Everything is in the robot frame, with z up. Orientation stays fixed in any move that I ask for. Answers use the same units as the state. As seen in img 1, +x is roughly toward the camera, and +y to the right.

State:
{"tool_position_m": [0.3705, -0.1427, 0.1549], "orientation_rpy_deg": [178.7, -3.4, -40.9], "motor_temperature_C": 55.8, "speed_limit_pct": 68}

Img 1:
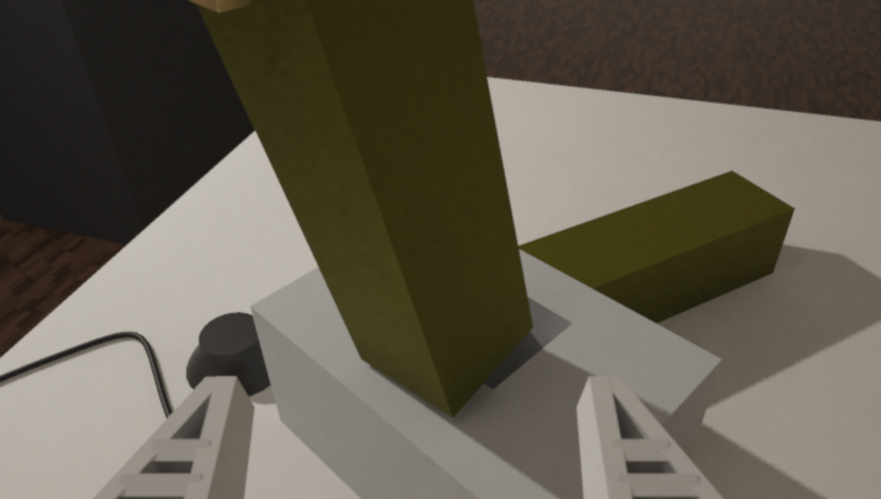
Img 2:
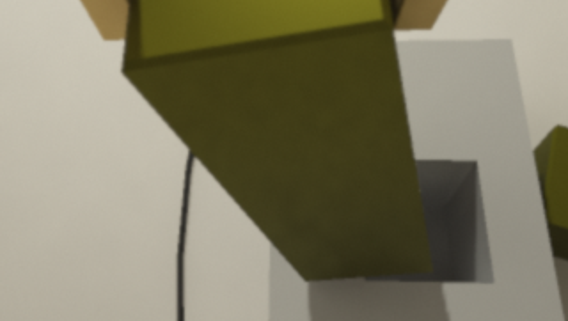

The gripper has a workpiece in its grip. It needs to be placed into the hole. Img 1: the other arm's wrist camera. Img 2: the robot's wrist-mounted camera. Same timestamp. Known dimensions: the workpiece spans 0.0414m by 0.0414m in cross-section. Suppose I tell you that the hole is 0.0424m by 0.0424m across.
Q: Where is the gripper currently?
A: [0.3705, -0.1427, 0.1549]
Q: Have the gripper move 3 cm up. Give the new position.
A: [0.3705, -0.1427, 0.1849]
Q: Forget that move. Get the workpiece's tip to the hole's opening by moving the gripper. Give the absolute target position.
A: [0.3544, -0.1283, 0.1488]
